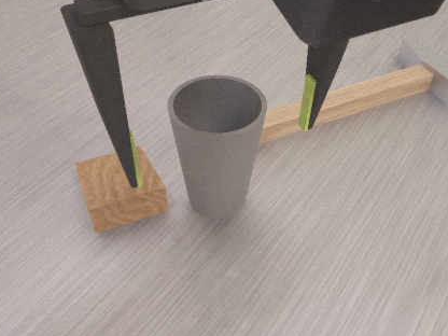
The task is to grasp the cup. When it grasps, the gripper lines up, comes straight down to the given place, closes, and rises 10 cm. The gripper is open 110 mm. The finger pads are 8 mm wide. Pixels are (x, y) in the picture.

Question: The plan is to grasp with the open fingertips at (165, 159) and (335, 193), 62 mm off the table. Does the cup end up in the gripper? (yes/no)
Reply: no
